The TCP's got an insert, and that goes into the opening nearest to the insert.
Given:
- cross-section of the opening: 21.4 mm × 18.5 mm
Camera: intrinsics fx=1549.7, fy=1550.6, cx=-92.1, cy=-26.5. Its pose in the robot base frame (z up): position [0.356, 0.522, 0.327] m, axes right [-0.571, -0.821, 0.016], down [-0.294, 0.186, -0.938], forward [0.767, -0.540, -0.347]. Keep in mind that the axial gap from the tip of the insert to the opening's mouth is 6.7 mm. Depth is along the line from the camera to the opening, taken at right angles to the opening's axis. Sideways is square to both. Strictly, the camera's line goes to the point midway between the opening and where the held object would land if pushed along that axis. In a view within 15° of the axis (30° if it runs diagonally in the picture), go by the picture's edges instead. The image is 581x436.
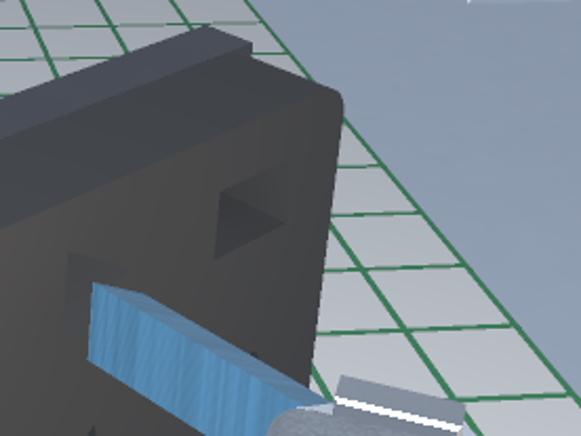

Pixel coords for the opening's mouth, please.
(87, 289)
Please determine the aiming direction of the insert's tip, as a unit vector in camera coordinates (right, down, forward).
[-0.65, -0.29, 0.71]
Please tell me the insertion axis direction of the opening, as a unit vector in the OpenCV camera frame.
[-0.65, -0.27, 0.71]
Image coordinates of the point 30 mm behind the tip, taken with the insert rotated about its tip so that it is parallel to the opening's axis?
(233, 385)
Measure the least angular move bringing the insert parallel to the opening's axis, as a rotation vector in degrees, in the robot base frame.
[0, 1, 0]
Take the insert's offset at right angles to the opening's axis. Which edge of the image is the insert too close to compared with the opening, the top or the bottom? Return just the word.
bottom
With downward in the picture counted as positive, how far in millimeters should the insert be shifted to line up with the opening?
-1.7 mm
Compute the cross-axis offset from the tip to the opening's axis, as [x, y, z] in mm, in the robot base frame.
[0.1, -1.1, 1.4]
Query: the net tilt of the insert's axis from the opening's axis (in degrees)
1°
